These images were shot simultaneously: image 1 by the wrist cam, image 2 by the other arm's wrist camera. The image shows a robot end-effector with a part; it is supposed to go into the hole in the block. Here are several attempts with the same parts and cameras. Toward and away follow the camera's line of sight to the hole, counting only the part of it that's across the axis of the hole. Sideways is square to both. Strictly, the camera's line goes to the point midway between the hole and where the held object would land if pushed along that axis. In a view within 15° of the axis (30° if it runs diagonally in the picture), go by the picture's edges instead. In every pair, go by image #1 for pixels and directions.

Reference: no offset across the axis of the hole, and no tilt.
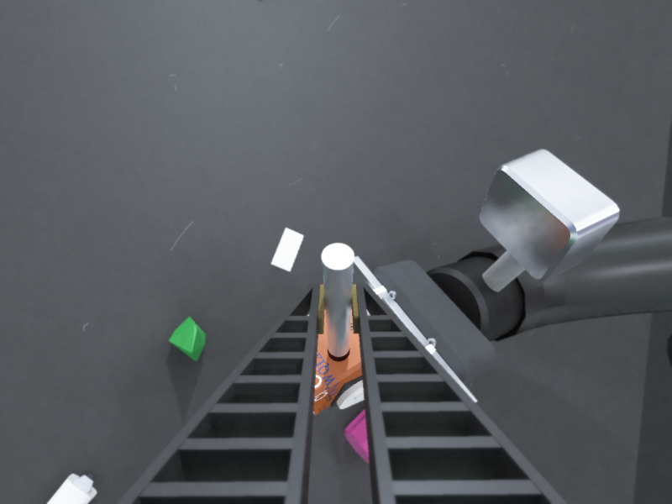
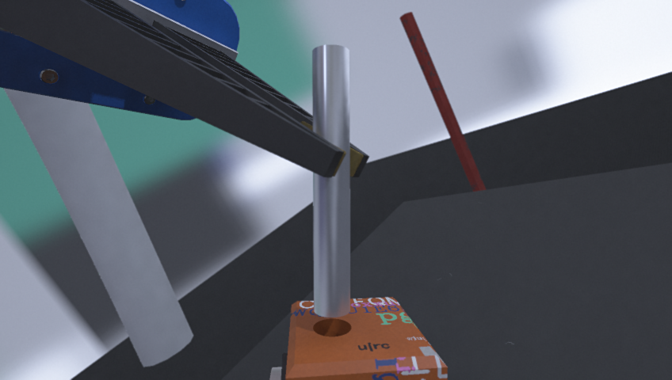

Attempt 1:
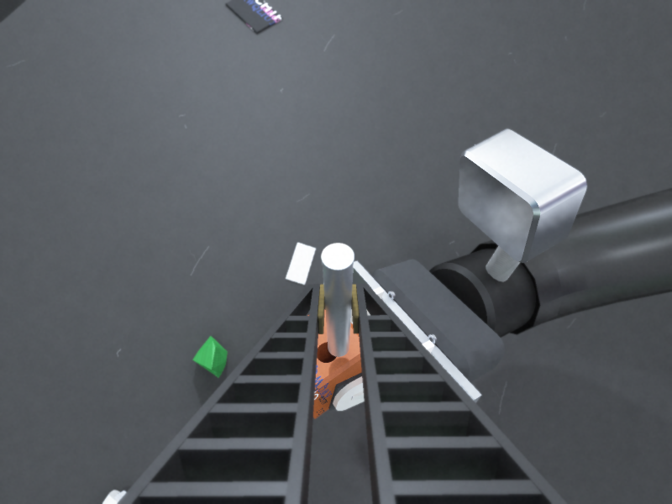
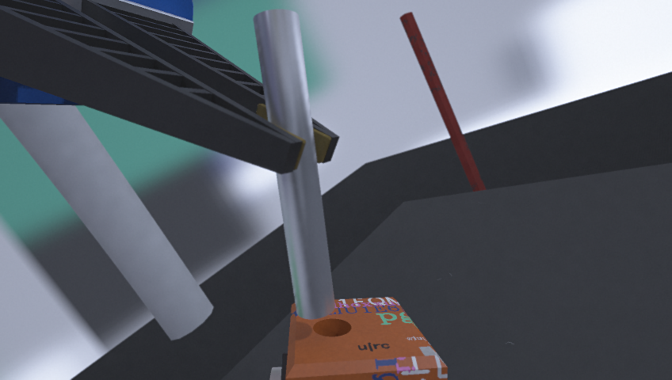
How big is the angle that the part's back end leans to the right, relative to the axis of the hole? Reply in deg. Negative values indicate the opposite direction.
8
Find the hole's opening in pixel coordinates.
x=327, y=352
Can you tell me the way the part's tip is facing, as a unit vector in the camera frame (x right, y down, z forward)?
[0.01, 0.60, 0.80]
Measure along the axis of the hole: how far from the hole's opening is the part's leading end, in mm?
7.1 mm

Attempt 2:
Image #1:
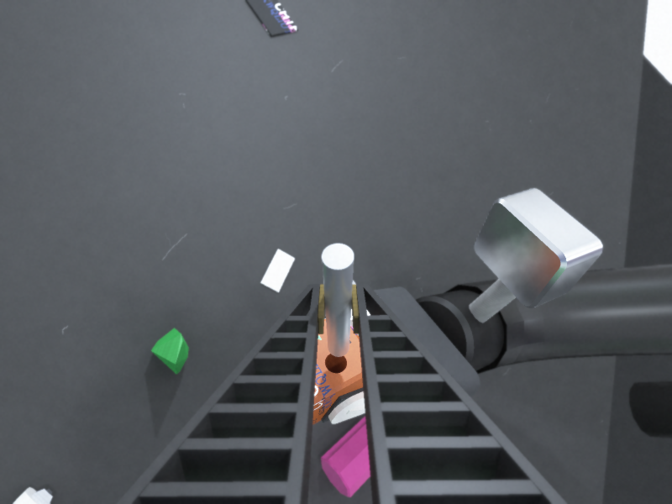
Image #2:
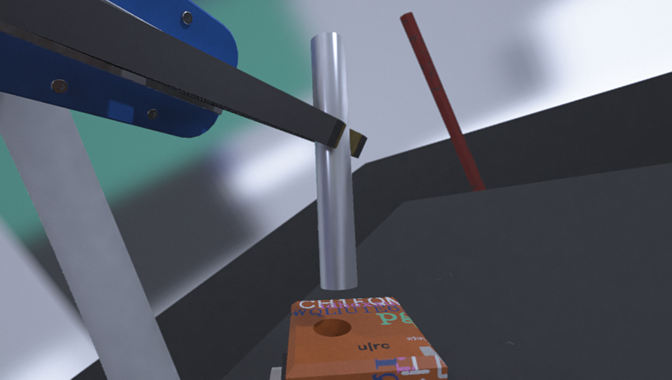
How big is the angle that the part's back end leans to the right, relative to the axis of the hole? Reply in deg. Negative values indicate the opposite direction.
-5
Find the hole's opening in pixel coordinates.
x=335, y=362
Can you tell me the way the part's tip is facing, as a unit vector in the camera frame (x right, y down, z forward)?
[0.01, 0.60, 0.80]
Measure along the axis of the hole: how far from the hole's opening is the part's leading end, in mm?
10.9 mm

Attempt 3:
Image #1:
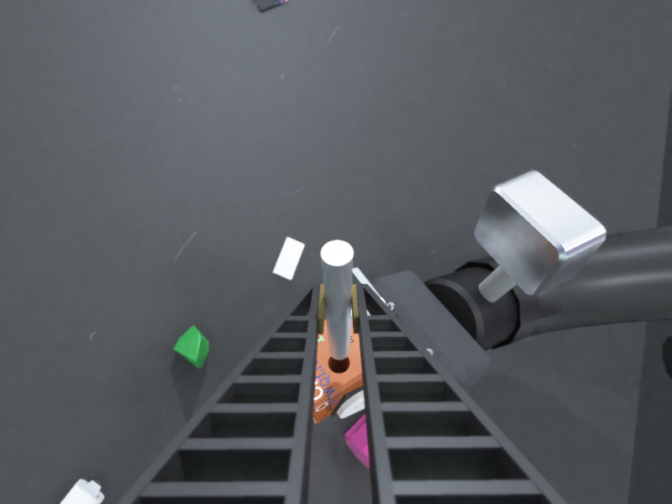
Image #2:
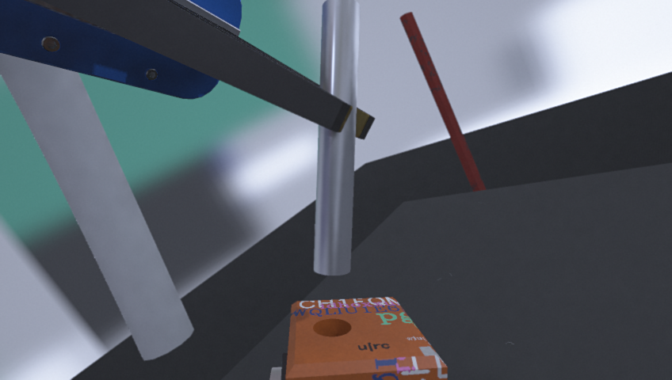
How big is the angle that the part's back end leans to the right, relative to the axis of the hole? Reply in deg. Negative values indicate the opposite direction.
0
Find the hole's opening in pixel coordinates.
x=338, y=362
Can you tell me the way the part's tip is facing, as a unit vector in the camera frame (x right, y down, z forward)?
[0.02, 0.63, 0.77]
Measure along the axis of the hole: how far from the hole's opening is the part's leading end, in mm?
14.8 mm

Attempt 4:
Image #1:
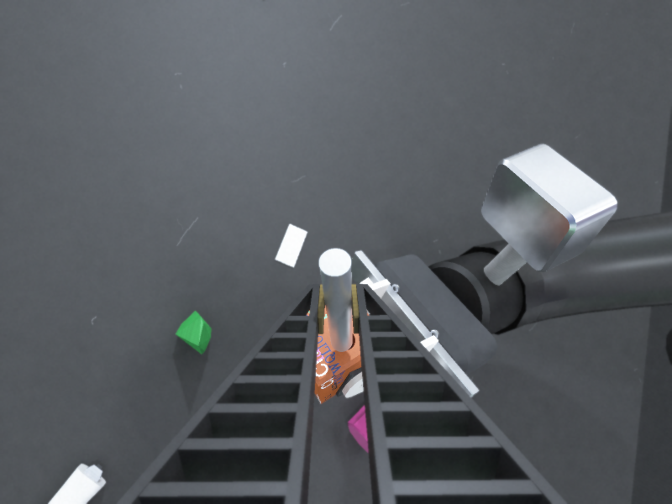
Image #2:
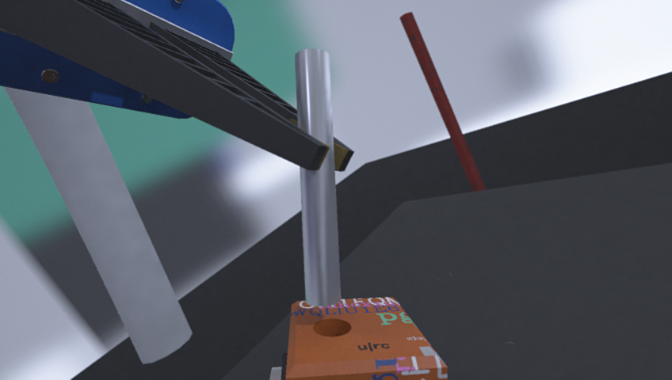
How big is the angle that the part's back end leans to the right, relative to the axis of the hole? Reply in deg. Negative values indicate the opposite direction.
-2
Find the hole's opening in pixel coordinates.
x=344, y=340
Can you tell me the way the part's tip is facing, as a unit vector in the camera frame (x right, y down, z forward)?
[0.04, 0.55, 0.84]
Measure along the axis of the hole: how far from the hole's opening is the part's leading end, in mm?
6.0 mm
